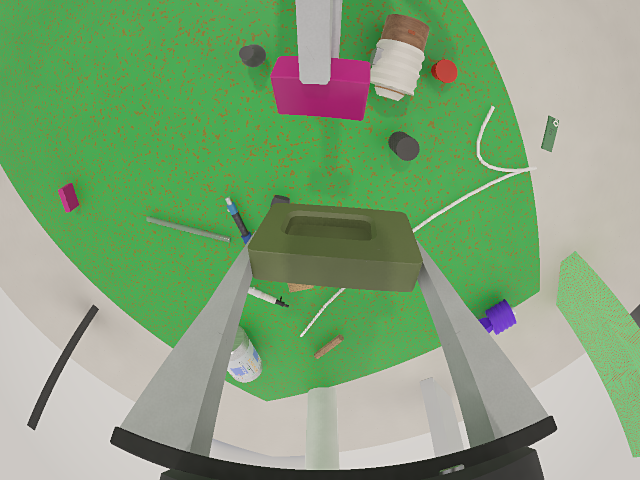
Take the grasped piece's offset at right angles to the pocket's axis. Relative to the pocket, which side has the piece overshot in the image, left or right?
Left

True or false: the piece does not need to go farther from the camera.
True

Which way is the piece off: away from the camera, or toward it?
away

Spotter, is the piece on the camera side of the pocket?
No

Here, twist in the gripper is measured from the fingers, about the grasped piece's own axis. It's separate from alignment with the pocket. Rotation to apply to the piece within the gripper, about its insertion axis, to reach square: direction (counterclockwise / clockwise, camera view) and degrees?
clockwise, 5°

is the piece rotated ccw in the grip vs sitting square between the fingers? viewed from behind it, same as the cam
yes

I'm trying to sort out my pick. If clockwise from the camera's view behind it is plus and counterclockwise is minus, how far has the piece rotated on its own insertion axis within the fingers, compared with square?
-5°

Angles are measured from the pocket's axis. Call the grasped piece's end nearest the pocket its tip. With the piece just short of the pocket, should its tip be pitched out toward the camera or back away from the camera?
Out toward the camera

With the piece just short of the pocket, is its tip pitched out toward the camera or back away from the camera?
Back away from the camera
